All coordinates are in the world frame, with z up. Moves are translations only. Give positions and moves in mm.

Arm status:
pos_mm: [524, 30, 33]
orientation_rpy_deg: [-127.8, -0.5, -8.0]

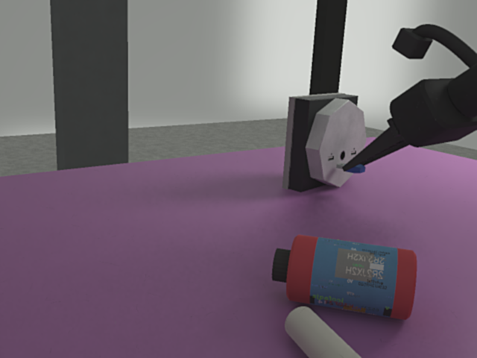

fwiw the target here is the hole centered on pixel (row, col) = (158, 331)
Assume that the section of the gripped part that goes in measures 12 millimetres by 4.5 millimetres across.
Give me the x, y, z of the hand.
[524, 30, 33]

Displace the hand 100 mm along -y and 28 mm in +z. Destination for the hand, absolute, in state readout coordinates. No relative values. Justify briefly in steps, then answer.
Now at [524, 30, 33]
Move by [0, -100, 28]
x: 524 + 0 = 524
y: 30 - 100 = -70
z: 33 + 28 = 61
=> [524, -70, 61]

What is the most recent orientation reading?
[-127.8, -0.5, -8.0]
